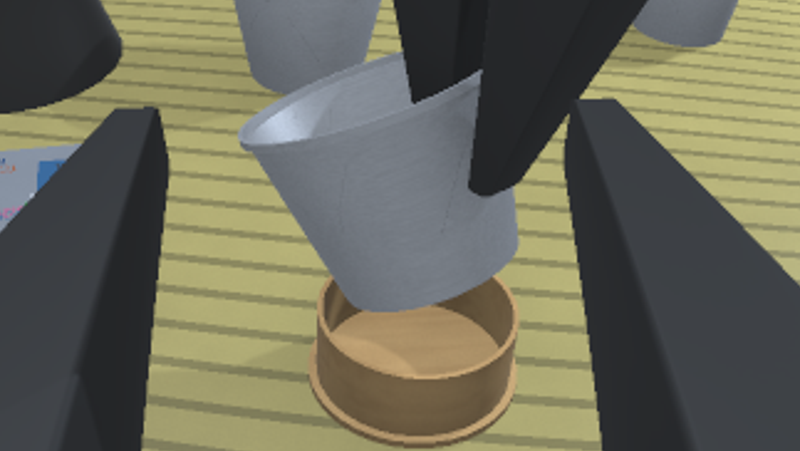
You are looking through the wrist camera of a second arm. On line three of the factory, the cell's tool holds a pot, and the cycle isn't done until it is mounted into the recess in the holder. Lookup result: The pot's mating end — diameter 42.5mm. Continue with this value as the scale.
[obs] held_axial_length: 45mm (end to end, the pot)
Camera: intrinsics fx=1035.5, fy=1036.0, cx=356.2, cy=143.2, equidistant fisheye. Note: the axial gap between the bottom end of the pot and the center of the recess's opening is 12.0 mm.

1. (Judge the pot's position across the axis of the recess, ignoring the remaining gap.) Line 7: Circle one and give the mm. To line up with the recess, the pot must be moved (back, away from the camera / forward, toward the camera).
Forward, toward the camera, 1.5 mm

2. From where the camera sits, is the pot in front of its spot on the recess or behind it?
behind

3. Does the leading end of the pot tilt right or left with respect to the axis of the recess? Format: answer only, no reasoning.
right

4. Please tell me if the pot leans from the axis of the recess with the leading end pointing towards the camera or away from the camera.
towards

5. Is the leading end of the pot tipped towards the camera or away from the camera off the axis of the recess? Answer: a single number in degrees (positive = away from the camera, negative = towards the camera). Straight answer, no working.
-14

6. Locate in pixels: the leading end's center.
[431, 266]

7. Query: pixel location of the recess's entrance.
[418, 308]

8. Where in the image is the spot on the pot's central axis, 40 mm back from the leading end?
[376, 108]

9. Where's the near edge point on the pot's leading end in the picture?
[419, 307]

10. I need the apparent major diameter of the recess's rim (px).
191 px

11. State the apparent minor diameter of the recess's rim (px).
124 px

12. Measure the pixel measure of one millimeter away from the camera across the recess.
2.7

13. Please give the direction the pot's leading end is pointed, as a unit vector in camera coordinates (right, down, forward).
[0.33, 0.91, 0.25]

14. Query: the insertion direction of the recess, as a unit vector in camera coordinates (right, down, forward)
[-0.04, 0.85, 0.52]

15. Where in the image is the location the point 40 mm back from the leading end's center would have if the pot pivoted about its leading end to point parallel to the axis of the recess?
[445, 118]

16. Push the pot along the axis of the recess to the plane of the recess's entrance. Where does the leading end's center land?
[427, 305]

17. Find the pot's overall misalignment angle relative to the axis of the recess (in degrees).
27°
